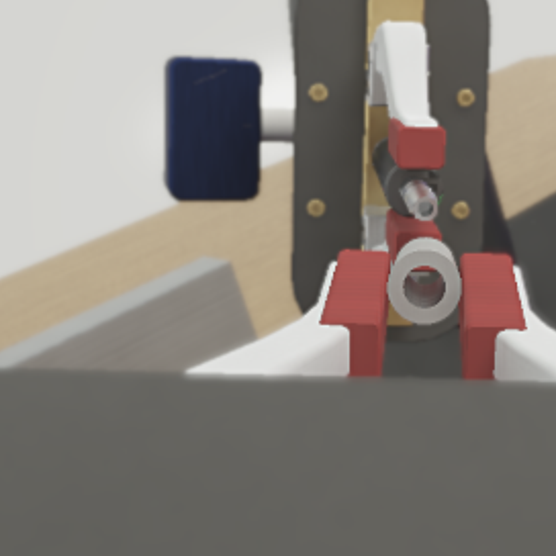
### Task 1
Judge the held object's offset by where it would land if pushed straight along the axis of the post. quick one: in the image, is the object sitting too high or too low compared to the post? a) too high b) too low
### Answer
b

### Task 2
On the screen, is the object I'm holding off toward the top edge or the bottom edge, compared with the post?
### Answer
bottom

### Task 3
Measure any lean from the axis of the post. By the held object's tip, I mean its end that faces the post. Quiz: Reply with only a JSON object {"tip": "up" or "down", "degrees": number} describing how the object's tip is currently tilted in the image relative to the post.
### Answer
{"tip": "down", "degrees": 8}

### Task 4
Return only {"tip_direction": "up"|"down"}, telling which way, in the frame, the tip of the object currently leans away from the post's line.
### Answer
{"tip_direction": "down"}

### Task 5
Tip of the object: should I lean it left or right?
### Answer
Left.
